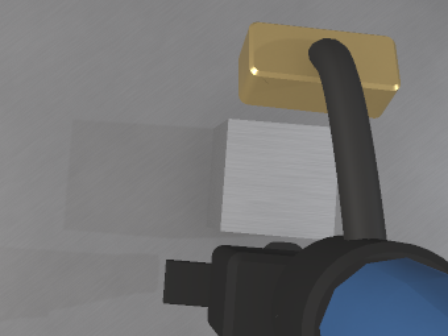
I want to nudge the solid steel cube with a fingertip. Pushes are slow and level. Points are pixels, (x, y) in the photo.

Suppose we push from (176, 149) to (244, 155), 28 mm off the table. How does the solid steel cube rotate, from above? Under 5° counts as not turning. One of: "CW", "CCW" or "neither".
CW
